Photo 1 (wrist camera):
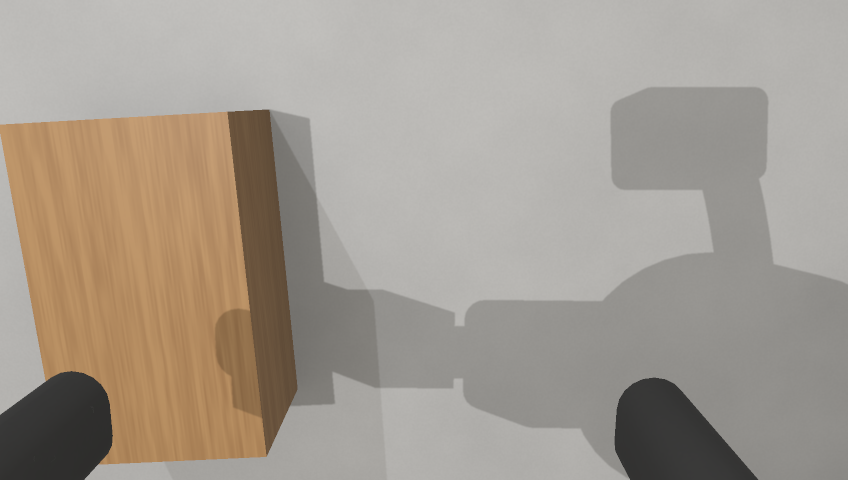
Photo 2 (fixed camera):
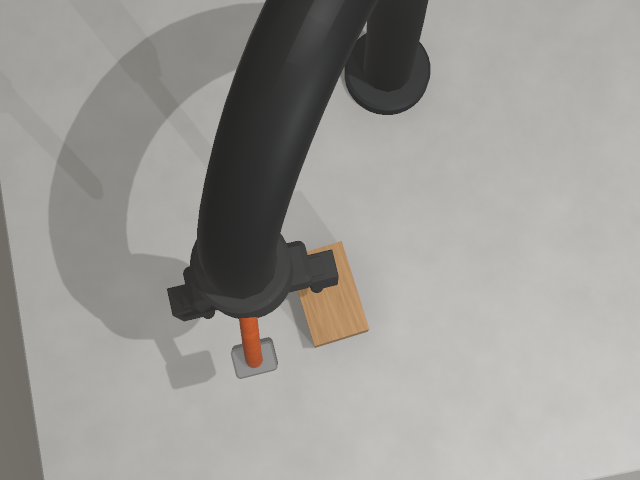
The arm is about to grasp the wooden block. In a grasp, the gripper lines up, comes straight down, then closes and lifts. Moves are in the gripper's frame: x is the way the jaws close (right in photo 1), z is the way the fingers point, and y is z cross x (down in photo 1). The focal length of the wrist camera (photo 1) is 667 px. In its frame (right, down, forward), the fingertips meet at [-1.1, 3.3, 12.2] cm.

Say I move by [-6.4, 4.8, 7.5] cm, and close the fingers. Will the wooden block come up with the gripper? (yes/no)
no

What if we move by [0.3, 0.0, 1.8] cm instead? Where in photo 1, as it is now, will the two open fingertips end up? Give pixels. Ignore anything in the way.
[169, 375] and [604, 380]

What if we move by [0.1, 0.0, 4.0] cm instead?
[197, 339] and [573, 343]
